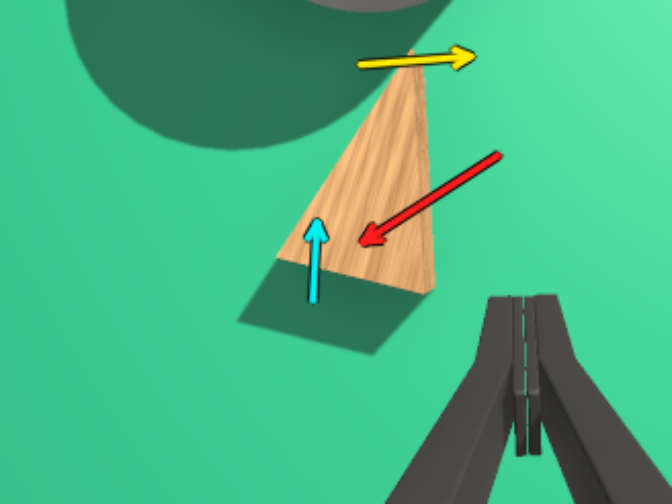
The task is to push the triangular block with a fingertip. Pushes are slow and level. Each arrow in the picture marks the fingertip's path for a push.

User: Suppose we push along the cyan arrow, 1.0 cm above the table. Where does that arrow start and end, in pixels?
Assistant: From (312, 300) to (317, 222)

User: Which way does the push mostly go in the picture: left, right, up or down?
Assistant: up

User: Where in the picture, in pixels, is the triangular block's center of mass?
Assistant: (380, 198)

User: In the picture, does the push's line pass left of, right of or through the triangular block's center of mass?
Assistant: Left of it

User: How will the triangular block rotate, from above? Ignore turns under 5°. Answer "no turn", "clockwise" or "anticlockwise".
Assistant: clockwise
